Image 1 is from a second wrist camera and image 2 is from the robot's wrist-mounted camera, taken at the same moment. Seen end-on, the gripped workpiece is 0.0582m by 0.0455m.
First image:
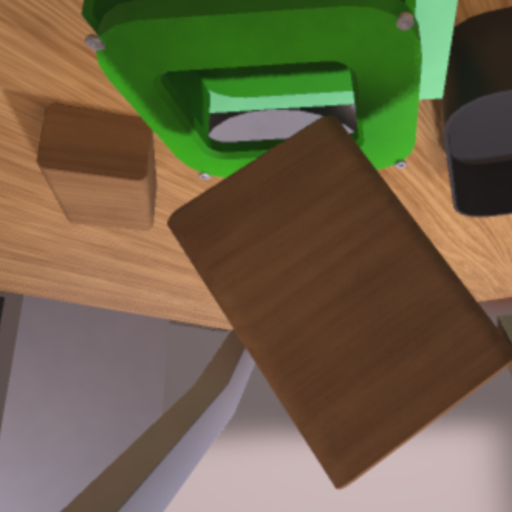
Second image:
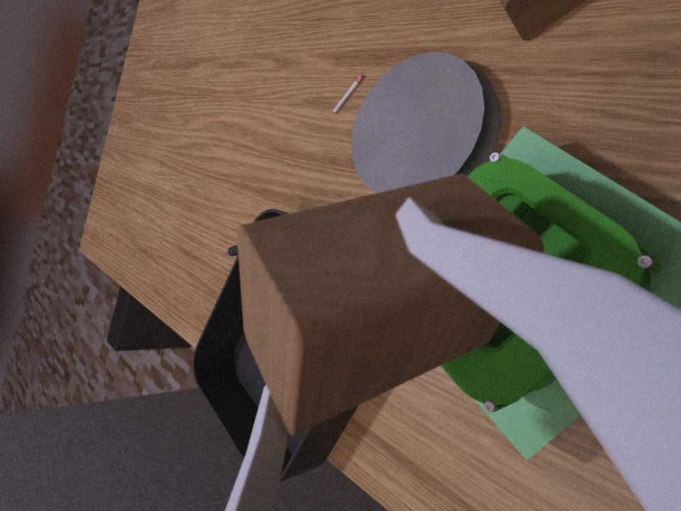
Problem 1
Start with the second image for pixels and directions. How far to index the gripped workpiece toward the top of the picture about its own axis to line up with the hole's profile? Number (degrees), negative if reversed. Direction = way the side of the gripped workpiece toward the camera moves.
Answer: 0

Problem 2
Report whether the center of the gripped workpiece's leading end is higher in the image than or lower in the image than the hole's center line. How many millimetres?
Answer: 0.2 mm higher

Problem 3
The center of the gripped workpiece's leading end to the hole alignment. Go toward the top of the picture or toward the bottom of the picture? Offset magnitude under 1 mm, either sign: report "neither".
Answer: neither

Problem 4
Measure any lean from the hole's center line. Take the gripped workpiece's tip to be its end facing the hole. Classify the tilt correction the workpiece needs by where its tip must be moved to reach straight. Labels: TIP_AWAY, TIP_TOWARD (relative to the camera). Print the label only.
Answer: TIP_AWAY

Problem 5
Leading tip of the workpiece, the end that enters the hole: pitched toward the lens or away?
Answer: Toward the lens

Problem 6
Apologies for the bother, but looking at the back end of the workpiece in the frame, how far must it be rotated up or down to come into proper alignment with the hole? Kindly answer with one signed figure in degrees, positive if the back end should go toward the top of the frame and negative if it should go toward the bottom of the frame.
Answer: +27°
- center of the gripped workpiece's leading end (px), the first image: [268, 192]
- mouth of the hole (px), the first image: [270, 117]
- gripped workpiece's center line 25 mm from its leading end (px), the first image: [310, 252]
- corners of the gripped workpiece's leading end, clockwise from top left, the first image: [161, 218], [332, 109], [344, 174], [218, 257]
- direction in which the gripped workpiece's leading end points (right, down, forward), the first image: [-0.58, -0.80, 0.17]
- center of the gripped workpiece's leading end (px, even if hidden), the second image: [472, 261]
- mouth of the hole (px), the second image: [497, 269]
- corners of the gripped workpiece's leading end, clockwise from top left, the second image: [458, 170], [549, 244], [484, 346], [420, 273]
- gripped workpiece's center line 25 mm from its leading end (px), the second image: [421, 279]
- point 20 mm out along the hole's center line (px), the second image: [480, 264]
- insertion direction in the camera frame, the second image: [0.63, 0.12, 0.76]
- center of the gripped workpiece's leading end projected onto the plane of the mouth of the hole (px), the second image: [497, 268]
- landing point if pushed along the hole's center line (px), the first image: [269, 118]
